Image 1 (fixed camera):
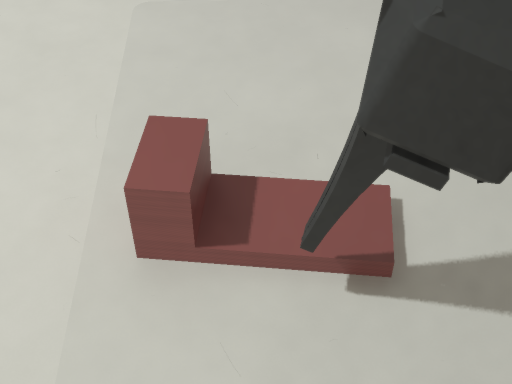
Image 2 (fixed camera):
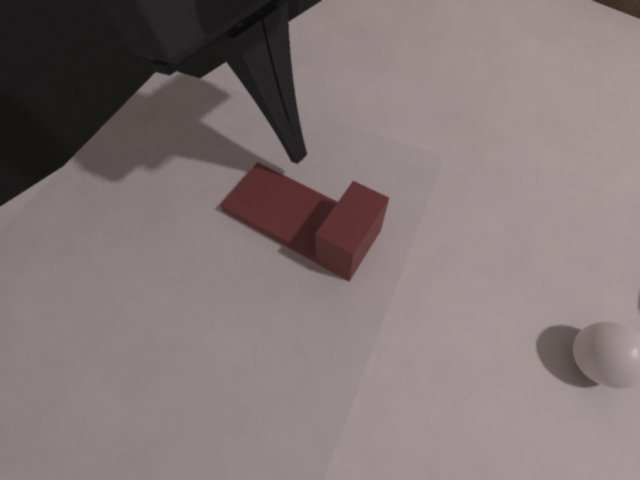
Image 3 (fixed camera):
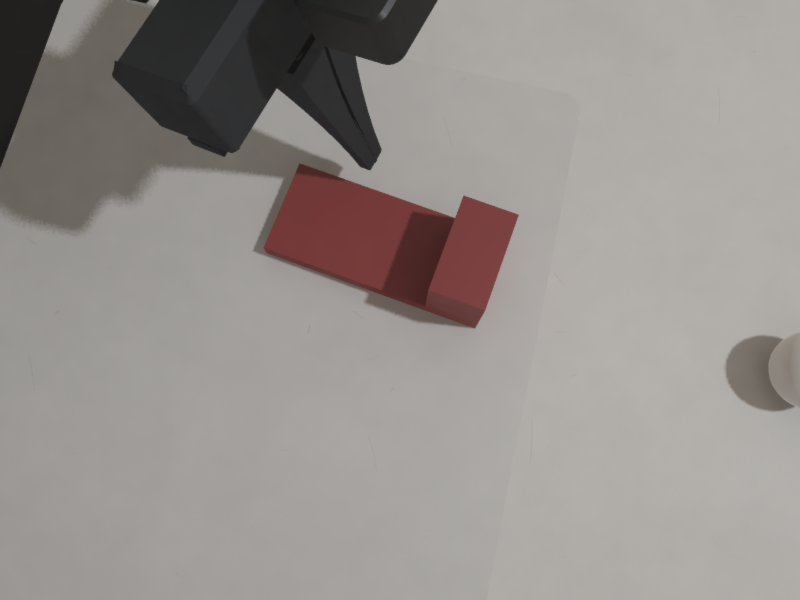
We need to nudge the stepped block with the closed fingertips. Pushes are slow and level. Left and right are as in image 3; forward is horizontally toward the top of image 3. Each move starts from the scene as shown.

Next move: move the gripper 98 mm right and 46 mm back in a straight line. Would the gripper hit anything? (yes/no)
yes

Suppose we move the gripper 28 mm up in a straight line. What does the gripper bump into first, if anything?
Nothing

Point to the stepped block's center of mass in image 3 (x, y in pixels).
(422, 252)

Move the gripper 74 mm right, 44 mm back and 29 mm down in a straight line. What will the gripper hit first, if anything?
The stepped block

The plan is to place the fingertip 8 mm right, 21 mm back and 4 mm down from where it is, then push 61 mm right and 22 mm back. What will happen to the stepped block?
It slides, and turns clockwise by about 20° (seen from above).

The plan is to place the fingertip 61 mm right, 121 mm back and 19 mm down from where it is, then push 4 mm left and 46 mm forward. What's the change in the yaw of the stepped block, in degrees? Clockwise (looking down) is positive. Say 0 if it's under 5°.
-17

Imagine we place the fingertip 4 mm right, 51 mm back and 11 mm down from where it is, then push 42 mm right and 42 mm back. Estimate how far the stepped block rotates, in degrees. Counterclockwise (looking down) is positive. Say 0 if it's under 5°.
18

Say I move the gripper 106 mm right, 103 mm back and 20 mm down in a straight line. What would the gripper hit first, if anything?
The stepped block

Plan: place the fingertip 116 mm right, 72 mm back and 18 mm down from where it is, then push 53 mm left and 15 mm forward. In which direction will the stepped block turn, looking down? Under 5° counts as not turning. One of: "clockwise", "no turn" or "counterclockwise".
no turn

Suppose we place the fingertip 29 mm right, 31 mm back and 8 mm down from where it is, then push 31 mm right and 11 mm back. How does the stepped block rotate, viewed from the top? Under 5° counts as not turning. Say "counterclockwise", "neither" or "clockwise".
clockwise

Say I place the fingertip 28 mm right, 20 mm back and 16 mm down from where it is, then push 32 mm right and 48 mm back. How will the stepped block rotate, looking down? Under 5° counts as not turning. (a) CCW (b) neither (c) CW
c

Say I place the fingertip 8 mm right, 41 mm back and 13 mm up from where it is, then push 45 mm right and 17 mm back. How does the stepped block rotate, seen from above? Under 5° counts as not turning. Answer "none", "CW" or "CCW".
none
